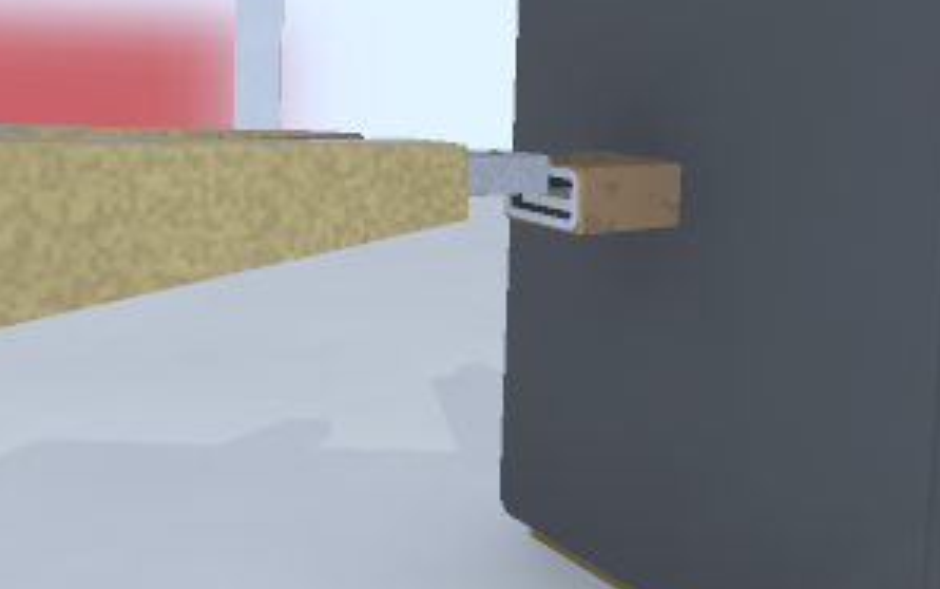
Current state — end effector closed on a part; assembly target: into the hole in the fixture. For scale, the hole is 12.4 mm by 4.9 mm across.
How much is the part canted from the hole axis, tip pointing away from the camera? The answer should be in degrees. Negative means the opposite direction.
-3
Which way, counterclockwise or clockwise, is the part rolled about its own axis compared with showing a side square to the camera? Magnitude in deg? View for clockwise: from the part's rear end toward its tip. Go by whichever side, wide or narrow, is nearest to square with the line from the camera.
5° clockwise
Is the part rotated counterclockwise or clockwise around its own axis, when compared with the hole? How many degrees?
2° counterclockwise
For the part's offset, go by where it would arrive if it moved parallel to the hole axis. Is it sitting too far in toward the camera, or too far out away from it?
Too far out away from it
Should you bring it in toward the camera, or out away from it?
In toward the camera
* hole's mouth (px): [540, 193]
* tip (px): [522, 170]
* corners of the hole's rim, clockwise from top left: [511, 168], [572, 179], [571, 220], [510, 206]
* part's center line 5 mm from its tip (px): [487, 171]
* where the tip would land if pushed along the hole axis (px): [525, 170]
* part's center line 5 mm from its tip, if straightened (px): [488, 171]
